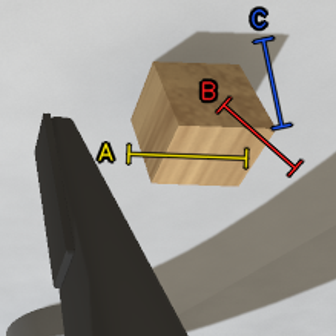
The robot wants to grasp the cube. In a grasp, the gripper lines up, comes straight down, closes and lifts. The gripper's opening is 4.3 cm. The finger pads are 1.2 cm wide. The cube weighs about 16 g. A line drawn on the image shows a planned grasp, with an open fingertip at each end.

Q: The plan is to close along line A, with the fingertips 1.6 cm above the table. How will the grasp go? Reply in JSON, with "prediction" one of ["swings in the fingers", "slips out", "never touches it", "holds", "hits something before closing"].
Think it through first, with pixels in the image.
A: Open fingertips: [128, 154] and [246, 158]
Way in: clear.
The fingers overlap it by 1.4 cm from their tips.
Width at the pads: 2.9 cm
Once gripped, the pads press on it head-on.
Weight: about 16 g
Center of mass: [195, 123], 1.4 cm horizontally from the middle of where it's gripped
The pads can hold that.
Answer: {"prediction": "holds"}
